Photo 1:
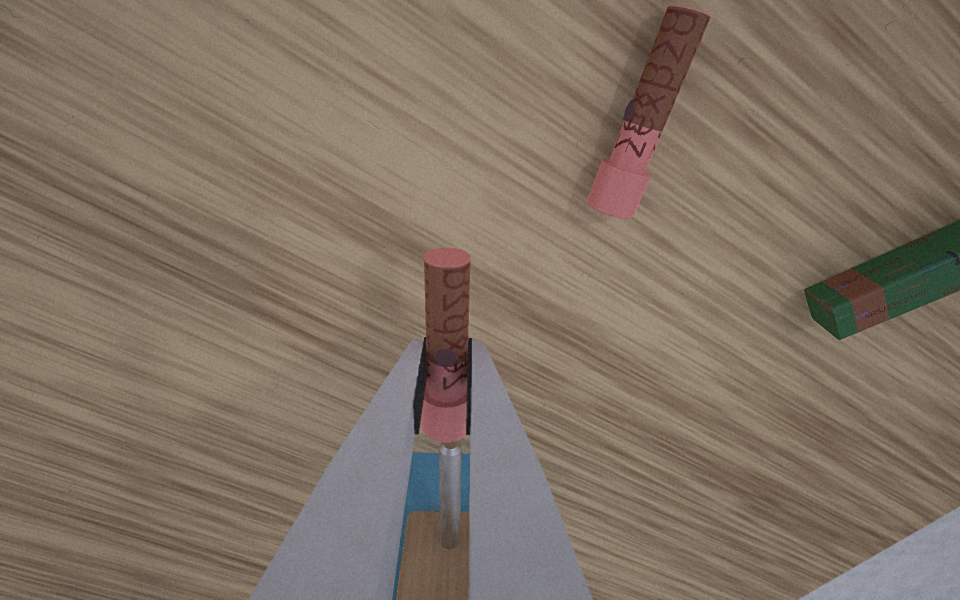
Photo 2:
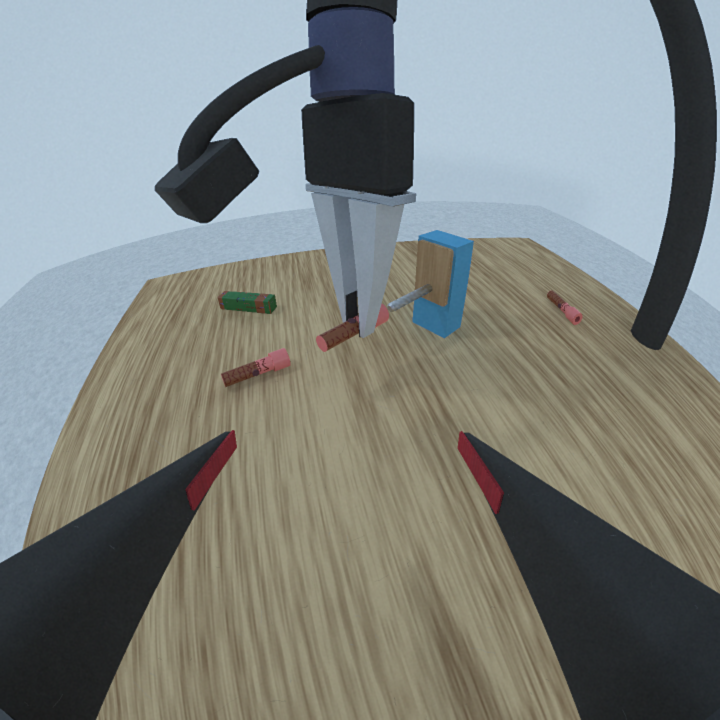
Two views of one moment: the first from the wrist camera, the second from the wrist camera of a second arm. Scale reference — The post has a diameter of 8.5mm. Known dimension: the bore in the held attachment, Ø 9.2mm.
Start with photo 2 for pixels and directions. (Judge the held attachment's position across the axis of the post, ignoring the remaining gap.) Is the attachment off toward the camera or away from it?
toward
